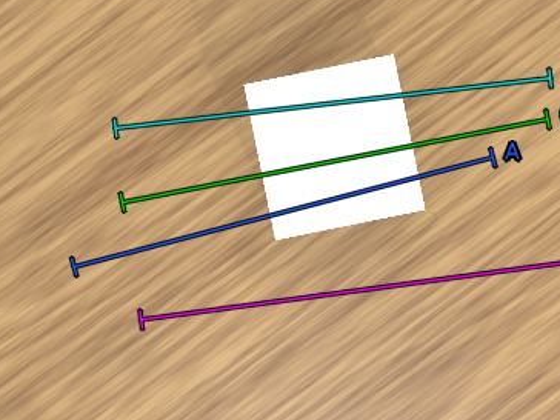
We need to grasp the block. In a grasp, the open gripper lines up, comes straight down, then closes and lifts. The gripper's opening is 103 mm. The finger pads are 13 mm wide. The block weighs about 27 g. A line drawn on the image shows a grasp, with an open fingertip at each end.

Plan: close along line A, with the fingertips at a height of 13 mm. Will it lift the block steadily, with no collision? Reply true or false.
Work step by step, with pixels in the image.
Open fingertips: (74, 266) and (492, 157)
Way in: clear.
The fingers overlap it by 13 mm from their tips.
Width at the pads: 35 mm
Once gripped, the pads press on it about 5° from head-on.
Weight: about 27 g
Center of mass: (333, 149), 13 mm horizontally from the middle of where it's gripped
The pads can hold that.
Answer: true
